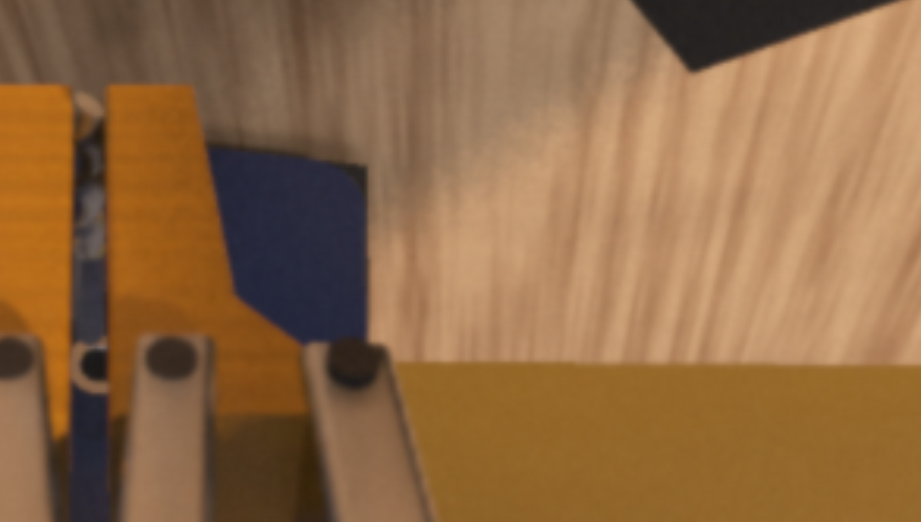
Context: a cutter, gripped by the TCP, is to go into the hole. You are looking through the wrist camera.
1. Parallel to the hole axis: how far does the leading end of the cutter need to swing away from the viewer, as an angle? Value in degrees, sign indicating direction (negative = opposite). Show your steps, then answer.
If it were straight, the cutter would be seen about 28° from end-on
It's seen about 25° from end-on
Its back end leans 28 - 25 = 3° toward the viewer, so its leading end points away from the viewer
Answer: -3
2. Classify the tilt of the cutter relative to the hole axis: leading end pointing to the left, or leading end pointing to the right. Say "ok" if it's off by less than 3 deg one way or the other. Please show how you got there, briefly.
Leading end at [89, 333]
50 mm back along its center line: [89, 133]
If it were straight, that would be at [110, 110]
The difference has a component of 18.5 px to the left
At about 9.31 px/mm, that's 18.5 / 9.31 = 2.0 mm
Its back end leans asin(2.0 / 50) = 2° that way, so its leading end points to the right
Answer: ok
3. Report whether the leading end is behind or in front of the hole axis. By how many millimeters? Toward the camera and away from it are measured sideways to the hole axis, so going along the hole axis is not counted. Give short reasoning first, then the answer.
Leading end at [89, 333], hole at [99, 364]
Gap along the axis ≈ 16.7 mm
Pushed straight in, it lands at [84, 389]
Its miss has a component of 26.8 px toward the viewer
Scale that way ≈ 6.34 px/mm
Offset = 26.8 / 6.34 = 4.2 mm
Answer: In front, 4.2 mm
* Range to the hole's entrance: 21.9 cm
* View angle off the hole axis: 27 deg
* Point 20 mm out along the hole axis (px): [107, 294]
